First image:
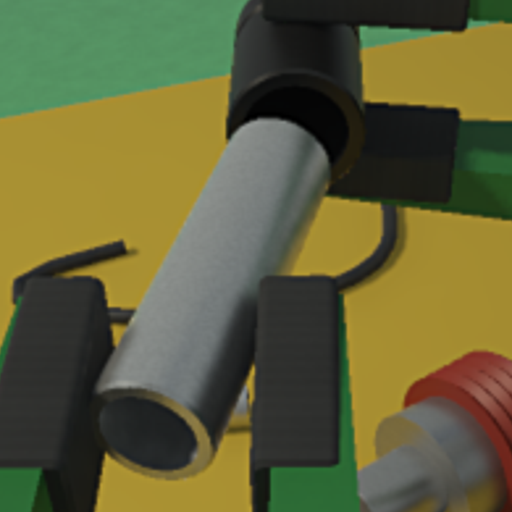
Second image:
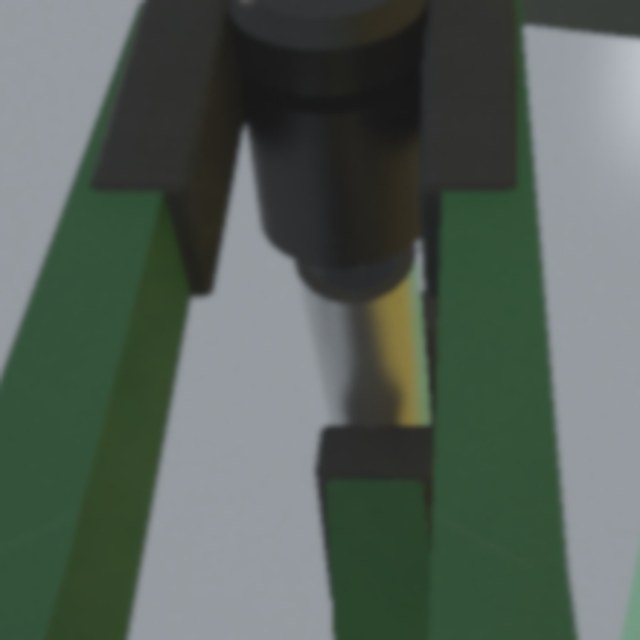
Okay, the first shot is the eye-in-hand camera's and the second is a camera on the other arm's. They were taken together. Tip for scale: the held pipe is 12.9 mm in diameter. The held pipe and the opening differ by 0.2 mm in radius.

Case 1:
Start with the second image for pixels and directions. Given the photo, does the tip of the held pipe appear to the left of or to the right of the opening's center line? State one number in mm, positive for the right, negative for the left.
0

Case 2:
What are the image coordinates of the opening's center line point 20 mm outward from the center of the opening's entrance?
(359, 353)

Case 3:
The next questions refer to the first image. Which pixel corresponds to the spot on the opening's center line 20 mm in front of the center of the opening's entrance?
(293, 231)

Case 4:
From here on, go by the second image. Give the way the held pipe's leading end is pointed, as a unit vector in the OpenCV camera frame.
[-0.02, -0.62, -0.78]

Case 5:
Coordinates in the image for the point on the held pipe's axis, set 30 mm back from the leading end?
(375, 390)

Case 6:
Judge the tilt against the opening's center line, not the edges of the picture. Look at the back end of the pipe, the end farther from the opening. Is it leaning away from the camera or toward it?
Away

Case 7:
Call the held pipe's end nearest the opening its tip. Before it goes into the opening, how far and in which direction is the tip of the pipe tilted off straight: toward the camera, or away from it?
14° toward the camera

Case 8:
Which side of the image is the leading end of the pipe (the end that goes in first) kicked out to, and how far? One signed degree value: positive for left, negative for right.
2°

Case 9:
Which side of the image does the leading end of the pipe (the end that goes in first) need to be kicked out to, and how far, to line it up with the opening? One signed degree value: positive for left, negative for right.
-2°

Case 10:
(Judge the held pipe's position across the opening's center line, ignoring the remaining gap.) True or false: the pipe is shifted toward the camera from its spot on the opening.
False

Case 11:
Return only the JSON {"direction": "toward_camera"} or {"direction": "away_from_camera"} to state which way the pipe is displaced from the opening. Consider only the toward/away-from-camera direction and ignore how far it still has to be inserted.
{"direction": "away_from_camera"}

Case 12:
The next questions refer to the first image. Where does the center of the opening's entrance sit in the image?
(295, 134)

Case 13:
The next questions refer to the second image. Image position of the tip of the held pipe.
(355, 251)

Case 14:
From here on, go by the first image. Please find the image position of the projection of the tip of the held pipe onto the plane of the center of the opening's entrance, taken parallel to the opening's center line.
(279, 136)

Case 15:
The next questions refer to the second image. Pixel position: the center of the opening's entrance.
(347, 213)

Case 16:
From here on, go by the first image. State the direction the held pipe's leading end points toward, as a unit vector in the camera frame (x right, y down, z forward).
[0.25, -0.70, 0.67]

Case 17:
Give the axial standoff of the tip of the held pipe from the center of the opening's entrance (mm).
7 mm

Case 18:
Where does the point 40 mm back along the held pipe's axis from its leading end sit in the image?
(167, 395)

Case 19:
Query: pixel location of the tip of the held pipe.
(277, 167)

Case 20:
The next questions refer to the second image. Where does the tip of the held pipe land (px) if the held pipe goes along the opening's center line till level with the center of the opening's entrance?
(350, 200)

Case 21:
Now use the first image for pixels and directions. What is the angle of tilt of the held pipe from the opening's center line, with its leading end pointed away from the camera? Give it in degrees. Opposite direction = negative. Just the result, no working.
-1

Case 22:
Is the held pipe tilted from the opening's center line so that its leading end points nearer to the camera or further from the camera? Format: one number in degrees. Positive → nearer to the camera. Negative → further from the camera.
+1
